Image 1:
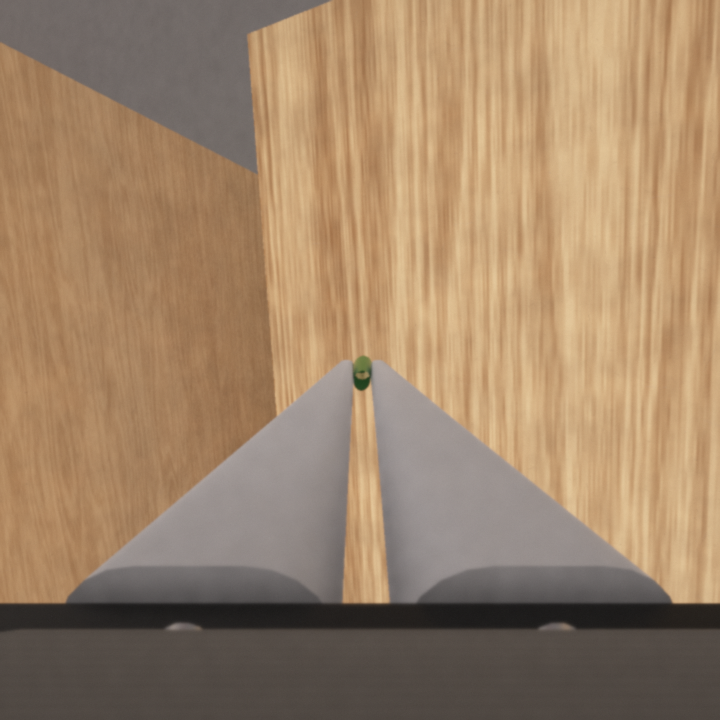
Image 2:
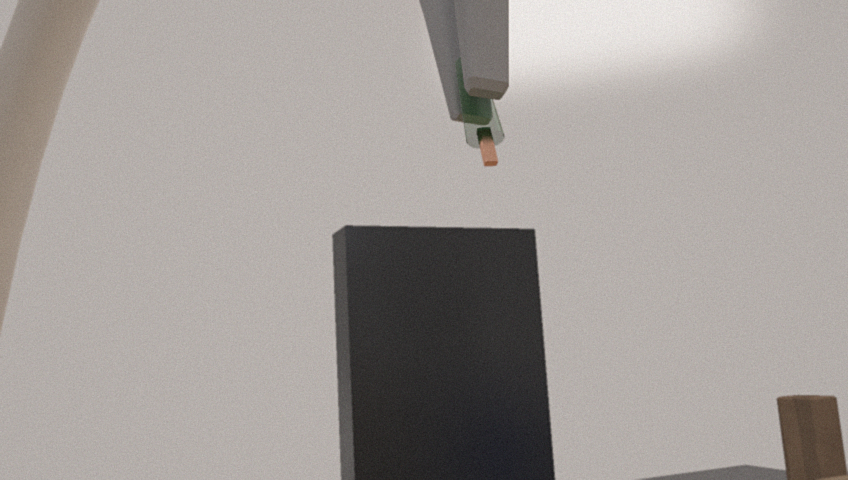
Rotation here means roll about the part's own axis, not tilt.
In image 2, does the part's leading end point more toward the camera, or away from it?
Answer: Toward
